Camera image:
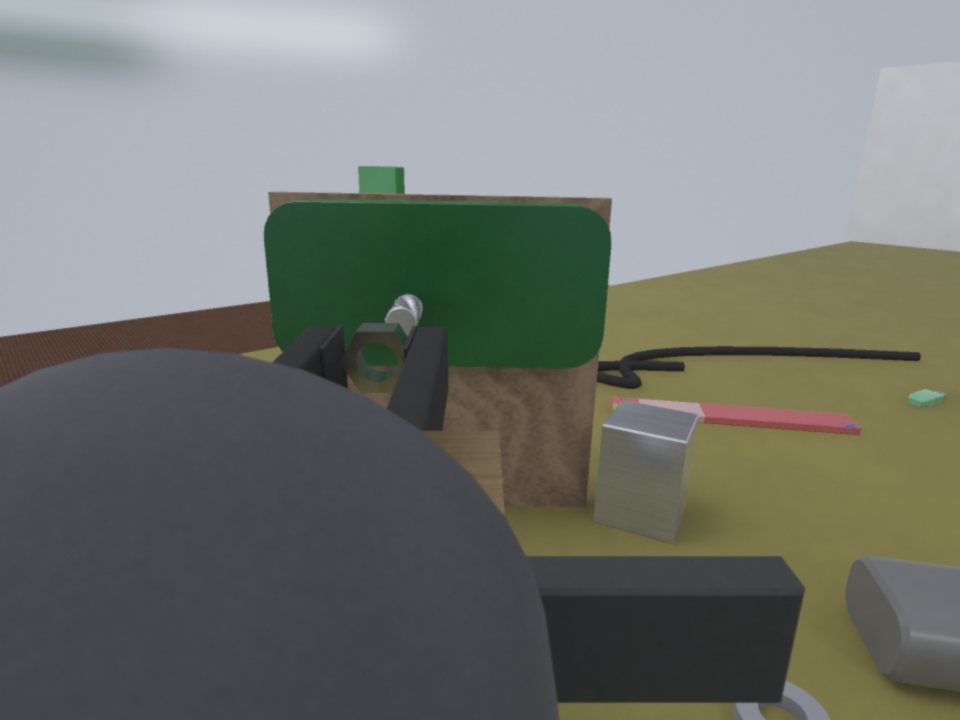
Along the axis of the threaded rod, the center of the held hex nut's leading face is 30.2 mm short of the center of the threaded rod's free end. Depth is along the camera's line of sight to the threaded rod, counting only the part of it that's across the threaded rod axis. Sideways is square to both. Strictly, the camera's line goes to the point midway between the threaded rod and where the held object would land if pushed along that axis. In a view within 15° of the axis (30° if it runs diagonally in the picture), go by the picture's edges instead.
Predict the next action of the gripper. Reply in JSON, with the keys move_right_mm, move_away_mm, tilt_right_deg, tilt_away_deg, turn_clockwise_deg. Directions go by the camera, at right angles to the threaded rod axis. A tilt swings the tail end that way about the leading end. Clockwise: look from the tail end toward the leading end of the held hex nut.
{"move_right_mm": 0.8, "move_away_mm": -0.5, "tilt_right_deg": 0, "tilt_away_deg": 0, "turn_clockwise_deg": 0}
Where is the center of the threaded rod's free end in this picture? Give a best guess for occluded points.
(401, 322)
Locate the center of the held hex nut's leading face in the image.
(382, 352)
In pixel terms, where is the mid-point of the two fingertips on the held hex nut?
(379, 357)
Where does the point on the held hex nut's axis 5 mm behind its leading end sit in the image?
(379, 358)
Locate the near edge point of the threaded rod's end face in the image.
(407, 309)
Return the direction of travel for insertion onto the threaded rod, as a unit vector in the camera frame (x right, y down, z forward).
[0.00, -0.32, 0.95]
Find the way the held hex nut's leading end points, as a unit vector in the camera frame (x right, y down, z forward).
[0.00, -0.32, 0.95]
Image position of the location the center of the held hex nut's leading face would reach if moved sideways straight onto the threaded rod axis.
(386, 352)
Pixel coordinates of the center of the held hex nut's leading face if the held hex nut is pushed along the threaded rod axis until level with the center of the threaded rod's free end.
(398, 322)
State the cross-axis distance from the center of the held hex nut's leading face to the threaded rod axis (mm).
1 mm
